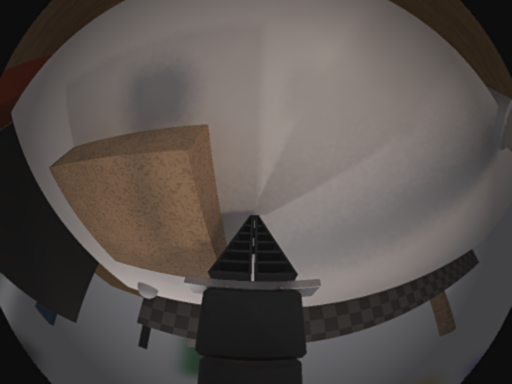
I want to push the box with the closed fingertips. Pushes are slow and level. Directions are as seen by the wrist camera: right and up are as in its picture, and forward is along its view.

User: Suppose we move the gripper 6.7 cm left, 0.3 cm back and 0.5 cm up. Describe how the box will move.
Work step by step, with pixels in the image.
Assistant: The push goes from [254, 221] to [182, 214].
In the image, it goes mostly left.
The center of mass is at [137, 218]. Projected to the push's height, it's at [143, 209].
The push's line passes through the center of mass.
Pushing left, through the center of mass, slides it with almost no turn.
Answer: It slides along with almost no turn.
